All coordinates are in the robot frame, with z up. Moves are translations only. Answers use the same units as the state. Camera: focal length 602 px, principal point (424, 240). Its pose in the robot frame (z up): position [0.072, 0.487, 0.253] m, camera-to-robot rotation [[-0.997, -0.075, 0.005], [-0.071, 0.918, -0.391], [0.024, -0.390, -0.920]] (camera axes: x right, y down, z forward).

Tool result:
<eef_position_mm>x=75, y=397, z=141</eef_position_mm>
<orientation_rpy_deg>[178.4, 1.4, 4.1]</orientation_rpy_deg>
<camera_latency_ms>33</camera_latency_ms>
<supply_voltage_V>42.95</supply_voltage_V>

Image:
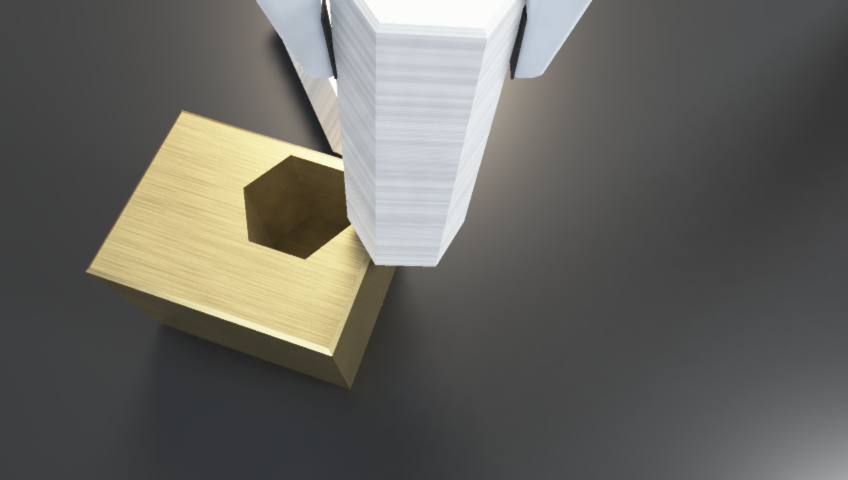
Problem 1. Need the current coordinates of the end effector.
x=75, y=397, z=141
